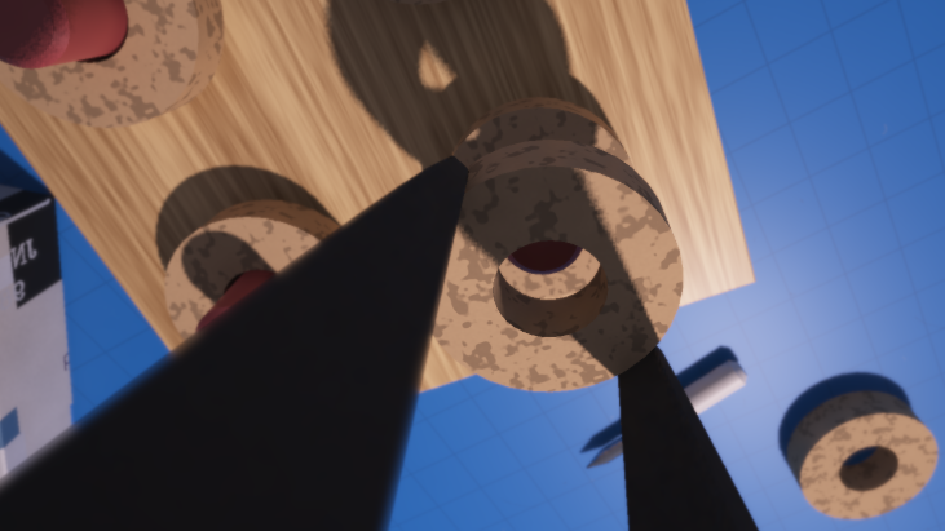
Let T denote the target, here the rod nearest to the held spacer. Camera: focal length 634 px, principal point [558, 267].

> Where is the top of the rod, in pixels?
[542, 239]
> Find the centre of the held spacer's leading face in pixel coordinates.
[549, 255]
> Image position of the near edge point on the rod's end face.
[540, 205]
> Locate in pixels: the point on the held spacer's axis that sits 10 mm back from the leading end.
[550, 283]
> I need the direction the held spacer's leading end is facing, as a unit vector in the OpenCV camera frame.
[-0.03, -0.51, 0.86]
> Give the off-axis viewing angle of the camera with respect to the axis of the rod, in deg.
23°
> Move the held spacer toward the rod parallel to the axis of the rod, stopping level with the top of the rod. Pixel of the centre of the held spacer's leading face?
[547, 236]
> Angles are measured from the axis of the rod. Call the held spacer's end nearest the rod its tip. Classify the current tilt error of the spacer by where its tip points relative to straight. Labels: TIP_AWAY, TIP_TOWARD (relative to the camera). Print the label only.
TIP_TOWARD
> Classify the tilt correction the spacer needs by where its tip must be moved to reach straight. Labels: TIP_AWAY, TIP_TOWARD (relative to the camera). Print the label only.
TIP_AWAY
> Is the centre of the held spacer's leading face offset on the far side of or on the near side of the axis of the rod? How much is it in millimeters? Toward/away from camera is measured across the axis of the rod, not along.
near side, 0.4 mm
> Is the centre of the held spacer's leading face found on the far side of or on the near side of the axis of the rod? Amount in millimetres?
near side, 0.4 mm
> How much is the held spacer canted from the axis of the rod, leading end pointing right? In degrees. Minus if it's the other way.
1
